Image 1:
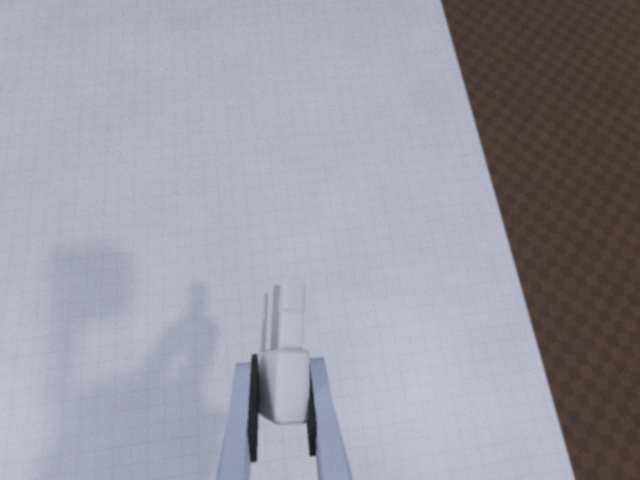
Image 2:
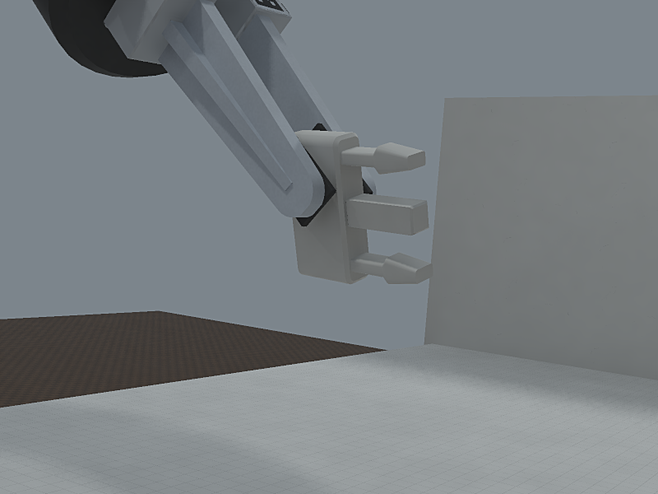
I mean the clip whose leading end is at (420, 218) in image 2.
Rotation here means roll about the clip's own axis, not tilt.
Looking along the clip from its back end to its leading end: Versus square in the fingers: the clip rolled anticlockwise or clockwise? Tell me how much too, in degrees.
15° clockwise
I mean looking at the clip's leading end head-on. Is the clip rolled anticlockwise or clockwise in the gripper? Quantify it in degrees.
15° anticlockwise
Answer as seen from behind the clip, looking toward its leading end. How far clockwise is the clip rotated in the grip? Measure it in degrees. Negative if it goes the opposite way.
15
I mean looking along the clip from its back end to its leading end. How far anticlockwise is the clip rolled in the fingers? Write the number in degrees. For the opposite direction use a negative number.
-15
